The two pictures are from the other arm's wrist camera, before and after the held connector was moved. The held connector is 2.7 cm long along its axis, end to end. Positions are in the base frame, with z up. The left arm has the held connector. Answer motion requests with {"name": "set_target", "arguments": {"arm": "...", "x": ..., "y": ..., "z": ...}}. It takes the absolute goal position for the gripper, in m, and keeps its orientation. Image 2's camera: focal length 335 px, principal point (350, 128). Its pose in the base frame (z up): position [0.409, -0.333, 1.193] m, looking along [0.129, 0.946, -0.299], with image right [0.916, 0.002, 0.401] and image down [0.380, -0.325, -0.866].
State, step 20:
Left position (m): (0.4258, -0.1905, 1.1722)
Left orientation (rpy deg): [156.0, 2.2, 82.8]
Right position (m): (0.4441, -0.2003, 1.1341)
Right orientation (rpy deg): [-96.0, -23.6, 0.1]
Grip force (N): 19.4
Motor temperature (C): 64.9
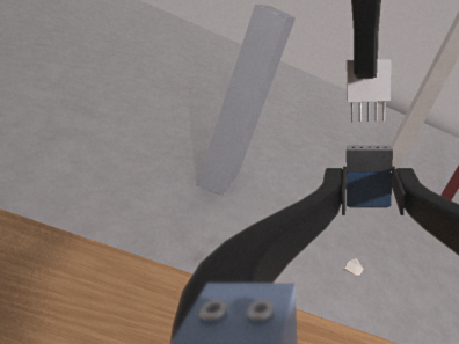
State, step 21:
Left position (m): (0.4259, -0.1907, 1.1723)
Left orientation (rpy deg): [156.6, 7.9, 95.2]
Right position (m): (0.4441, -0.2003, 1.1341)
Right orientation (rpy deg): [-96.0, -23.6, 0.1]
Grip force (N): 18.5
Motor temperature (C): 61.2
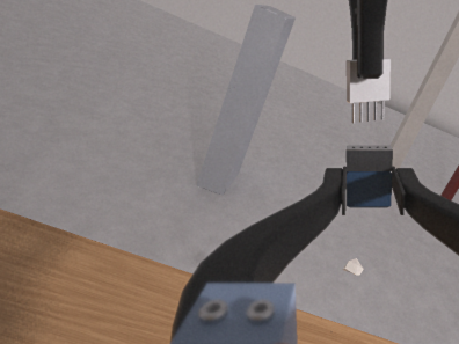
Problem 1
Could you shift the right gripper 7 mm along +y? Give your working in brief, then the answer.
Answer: Now at (0.4441, -0.2003, 1.1341)
Move by (0.0000, 0.0070, 0.0000)
x: 0.4441 + 0.0000 = 0.4441
y: -0.2003 + 0.0070 = -0.1933
z: 1.1341 + 0.0000 = 1.1341
=> {"name": "set_target", "arguments": {"arm": "right", "x": 0.4441, "y": -0.1933, "z": 1.1341}}
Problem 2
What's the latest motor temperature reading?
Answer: 61.2 C
